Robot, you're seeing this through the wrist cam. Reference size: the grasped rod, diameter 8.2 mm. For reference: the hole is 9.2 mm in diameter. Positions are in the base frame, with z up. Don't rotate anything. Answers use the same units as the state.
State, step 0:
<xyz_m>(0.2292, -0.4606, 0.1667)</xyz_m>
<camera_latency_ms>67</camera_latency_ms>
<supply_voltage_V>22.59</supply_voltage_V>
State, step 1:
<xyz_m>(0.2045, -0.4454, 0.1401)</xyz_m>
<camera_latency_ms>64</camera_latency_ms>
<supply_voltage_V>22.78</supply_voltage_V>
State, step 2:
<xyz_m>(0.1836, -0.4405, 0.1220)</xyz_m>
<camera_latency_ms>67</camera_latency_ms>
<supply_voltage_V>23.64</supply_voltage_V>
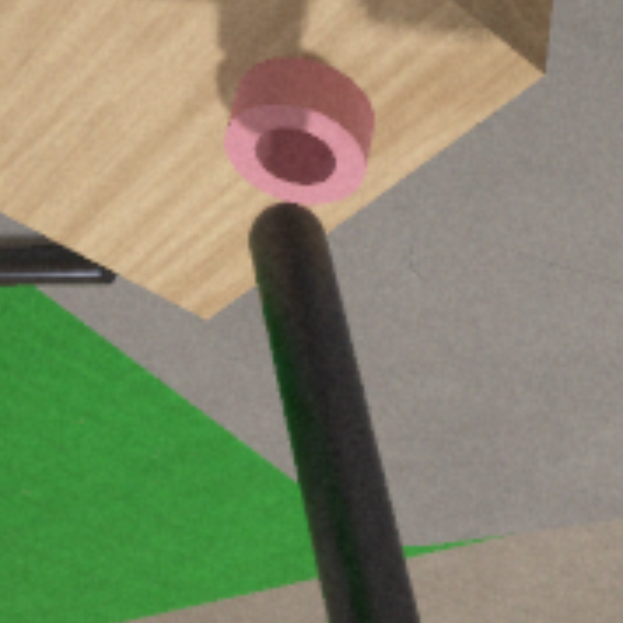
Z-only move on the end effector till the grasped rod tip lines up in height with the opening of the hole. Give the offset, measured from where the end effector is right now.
(0.0000, 0.0000, -0.0101)
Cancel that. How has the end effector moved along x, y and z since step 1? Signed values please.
(-0.0209, 0.0049, -0.0181)
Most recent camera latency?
67 ms
